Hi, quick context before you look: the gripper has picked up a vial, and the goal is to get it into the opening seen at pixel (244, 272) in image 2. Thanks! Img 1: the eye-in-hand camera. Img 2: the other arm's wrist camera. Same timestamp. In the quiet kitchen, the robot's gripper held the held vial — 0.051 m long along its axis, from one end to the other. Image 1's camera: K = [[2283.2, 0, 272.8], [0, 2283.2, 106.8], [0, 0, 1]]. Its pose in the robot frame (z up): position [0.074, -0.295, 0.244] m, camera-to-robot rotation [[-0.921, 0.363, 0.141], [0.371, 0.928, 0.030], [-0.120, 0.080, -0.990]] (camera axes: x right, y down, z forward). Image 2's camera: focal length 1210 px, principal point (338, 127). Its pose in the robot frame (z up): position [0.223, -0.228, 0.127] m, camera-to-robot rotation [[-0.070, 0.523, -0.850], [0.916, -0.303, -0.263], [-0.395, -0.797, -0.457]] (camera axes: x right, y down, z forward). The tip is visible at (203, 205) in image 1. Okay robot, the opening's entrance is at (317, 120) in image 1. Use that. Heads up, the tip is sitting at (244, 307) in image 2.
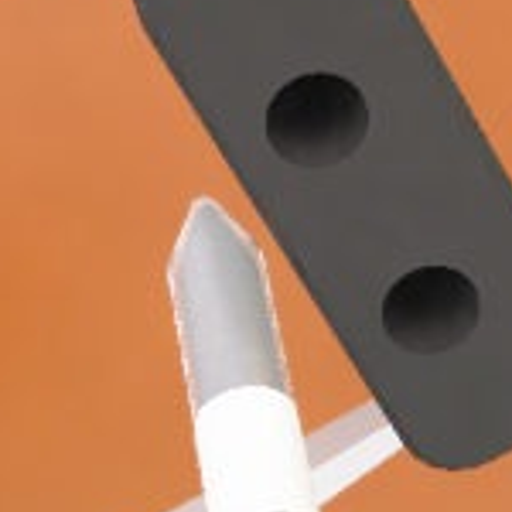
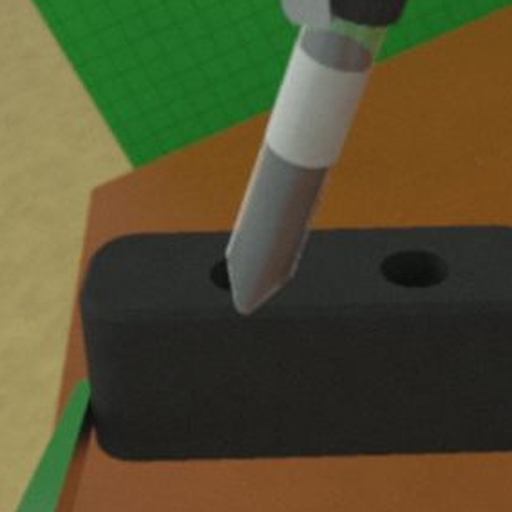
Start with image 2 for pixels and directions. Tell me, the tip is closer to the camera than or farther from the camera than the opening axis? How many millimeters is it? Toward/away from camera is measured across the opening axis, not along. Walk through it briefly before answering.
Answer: Image 2: tip at (244, 307), opening at (244, 272)
Image 1: tip at (203, 205), opening at (317, 120)
Let g be the gap along the axis, d the offset away from image 2's camera, and s the offset to the right in image 2
s ≈ -0.3 mm
In image 2 it looks -4.2 mm out along the axis: 0.84 g + 0.54 d = -4.2
In image 1 it looks -11.9 mm across the axis (right is positive): 0.97 d + 0.25 s = -11.9
Solving: g = 2.8 mm, d = -12.2 mm
=> Closer, 12.2 mm
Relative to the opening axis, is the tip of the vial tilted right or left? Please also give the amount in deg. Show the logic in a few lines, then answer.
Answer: Tip at (244, 307)
30 mm back along its center line: (316, 106)
If it were straight, that would be at (231, 80)
The difference has a component of 81.9 px right
At about 9.16 px/mm, that's 81.9 / 9.16 = 8.9 mm
Its rear end leans asin(8.9 / 30) = 17° that way, so its tip points left
=> Left, 17°
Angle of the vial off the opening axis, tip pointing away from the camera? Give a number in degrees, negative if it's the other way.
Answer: 9
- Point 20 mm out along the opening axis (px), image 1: (352, 218)
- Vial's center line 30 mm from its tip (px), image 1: (255, 472)
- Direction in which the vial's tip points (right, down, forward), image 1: [-0.16, -0.67, 0.73]
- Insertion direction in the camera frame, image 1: [-0.12, -0.39, 0.91]
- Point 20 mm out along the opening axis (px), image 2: (237, 135)
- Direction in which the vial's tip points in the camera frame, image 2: [-0.30, 0.80, 0.51]
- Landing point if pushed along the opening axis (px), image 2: (245, 326)
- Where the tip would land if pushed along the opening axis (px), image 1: (200, 192)
